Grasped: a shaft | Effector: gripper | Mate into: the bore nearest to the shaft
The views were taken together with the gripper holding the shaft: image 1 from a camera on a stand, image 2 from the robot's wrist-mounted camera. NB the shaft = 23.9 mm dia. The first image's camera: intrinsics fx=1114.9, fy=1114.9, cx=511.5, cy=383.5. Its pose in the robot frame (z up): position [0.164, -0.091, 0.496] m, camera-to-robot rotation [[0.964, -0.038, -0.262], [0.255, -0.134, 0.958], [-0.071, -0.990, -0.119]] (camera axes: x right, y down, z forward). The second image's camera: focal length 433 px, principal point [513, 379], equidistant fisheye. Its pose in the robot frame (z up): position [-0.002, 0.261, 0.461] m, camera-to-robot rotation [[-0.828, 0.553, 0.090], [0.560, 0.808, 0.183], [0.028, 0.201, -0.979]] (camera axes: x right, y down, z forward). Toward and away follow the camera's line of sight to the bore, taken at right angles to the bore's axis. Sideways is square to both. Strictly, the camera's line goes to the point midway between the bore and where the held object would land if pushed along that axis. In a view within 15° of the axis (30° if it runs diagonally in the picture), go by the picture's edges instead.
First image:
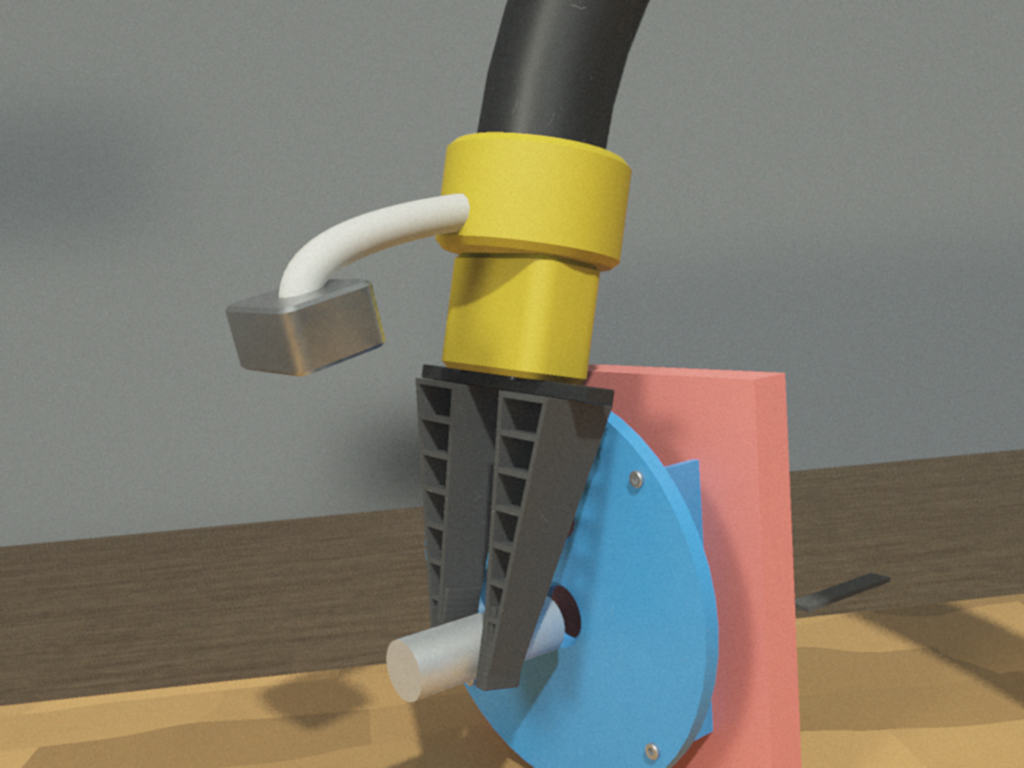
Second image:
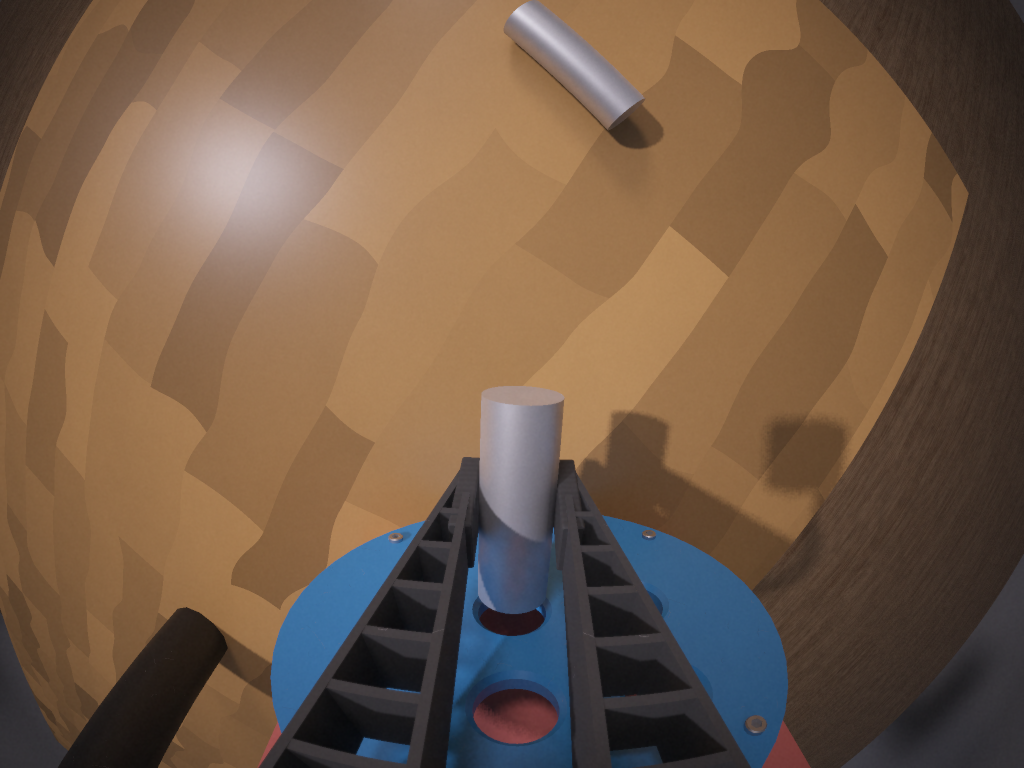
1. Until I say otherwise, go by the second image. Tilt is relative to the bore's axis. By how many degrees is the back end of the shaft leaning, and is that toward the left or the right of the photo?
2°, toward the right.

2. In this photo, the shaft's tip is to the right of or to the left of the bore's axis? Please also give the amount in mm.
0.0 mm

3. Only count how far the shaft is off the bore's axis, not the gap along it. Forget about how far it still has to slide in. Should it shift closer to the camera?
Yes

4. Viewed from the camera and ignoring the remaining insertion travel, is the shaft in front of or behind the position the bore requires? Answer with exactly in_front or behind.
behind
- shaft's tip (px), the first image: [545, 622]
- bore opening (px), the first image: [558, 614]
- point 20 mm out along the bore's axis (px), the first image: [522, 627]
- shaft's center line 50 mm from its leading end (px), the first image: [448, 655]
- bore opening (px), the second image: [512, 608]
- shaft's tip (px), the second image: [512, 591]
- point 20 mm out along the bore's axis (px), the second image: [512, 565]
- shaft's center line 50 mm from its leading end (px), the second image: [519, 462]
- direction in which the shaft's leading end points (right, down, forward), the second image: [-0.04, 0.98, 0.20]
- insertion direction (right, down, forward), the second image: [-0.01, 0.98, 0.20]
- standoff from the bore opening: 7.2 mm
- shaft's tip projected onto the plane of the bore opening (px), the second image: [512, 606]
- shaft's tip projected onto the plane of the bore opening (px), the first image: [558, 617]

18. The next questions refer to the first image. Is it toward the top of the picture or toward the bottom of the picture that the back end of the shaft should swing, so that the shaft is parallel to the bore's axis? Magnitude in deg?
down, 1 deg
